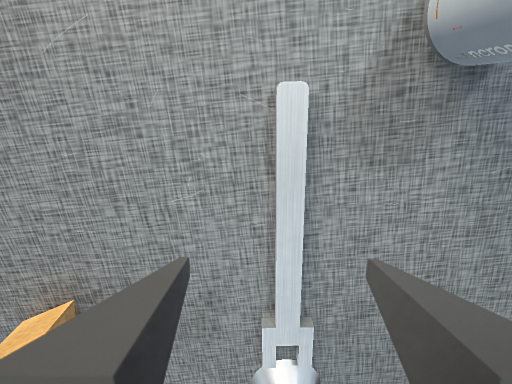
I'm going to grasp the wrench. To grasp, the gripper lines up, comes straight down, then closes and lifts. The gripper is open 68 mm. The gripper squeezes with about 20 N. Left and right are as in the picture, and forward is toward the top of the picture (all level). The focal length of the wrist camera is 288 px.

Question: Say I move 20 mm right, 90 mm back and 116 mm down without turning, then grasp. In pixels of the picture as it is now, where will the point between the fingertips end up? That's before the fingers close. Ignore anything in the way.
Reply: (288, 277)

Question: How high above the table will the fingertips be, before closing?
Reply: 19 mm

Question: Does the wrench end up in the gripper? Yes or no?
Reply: No
